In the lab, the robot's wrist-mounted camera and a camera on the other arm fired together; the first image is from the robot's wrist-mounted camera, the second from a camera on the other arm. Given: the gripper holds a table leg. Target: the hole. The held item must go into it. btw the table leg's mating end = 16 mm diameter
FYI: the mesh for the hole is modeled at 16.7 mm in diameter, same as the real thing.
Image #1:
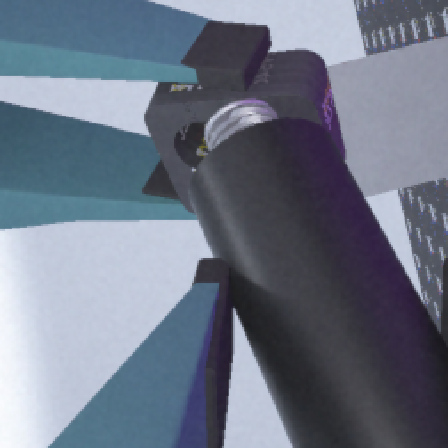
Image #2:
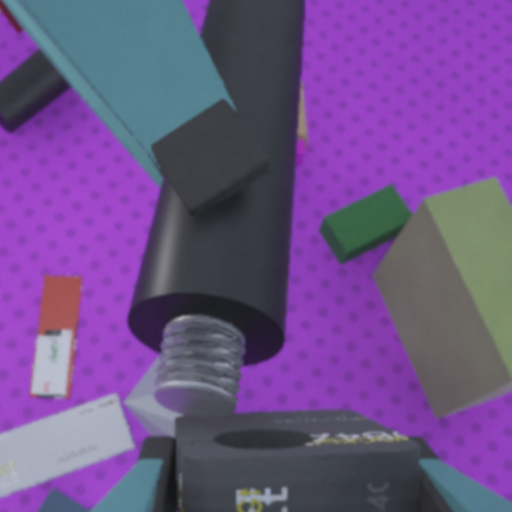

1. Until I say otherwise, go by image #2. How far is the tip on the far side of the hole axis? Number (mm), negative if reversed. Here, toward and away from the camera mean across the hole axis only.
+10

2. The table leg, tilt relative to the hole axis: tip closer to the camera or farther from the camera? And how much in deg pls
30° closer

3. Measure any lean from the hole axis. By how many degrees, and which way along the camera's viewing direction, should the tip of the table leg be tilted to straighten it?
30° away from the camera

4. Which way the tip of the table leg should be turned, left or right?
It should be turned to the right.

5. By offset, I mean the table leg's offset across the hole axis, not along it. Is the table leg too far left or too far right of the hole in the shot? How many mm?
Left, 12 mm

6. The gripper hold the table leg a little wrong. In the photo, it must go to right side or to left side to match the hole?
Right side
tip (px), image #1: [239, 125]
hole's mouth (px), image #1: [209, 149]
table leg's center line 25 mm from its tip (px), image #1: [283, 217]
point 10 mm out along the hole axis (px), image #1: [199, 181]
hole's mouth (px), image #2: [263, 438]
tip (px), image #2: [194, 403]
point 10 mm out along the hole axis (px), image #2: [262, 378]
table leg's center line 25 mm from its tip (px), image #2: [213, 286]
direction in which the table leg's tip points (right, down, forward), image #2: [-0.13, 0.87, -0.47]
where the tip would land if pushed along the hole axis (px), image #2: [195, 428]
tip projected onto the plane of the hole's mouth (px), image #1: [243, 110]
